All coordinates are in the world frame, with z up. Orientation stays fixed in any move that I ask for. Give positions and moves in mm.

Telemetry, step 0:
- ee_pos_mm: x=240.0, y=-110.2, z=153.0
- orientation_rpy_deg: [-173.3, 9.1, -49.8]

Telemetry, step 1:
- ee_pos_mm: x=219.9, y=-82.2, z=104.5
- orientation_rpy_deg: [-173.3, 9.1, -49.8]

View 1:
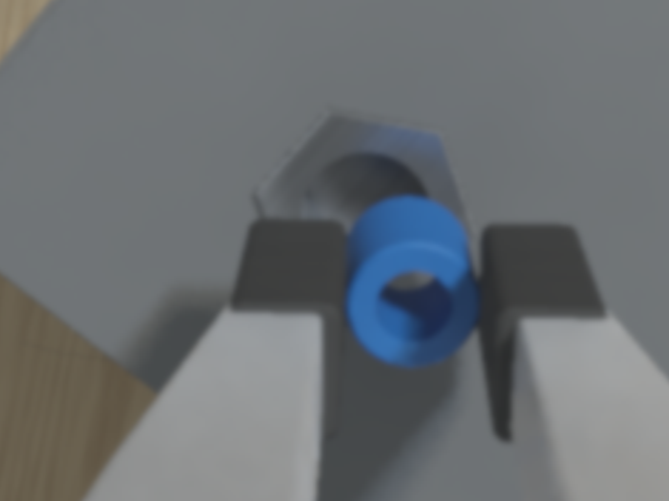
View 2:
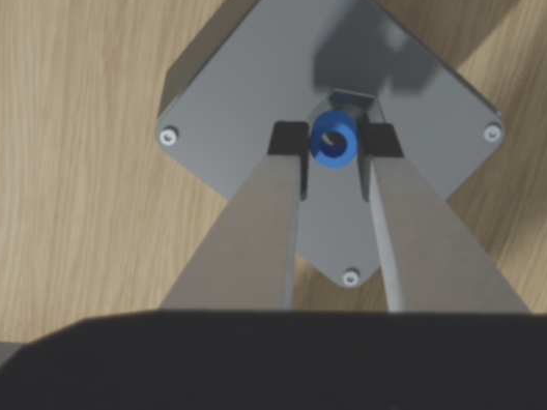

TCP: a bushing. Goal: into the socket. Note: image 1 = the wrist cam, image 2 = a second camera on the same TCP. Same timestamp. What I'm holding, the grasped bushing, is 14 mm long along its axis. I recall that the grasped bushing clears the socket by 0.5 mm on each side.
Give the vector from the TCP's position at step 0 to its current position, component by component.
x=-20.1, y=28.0, z=-48.5
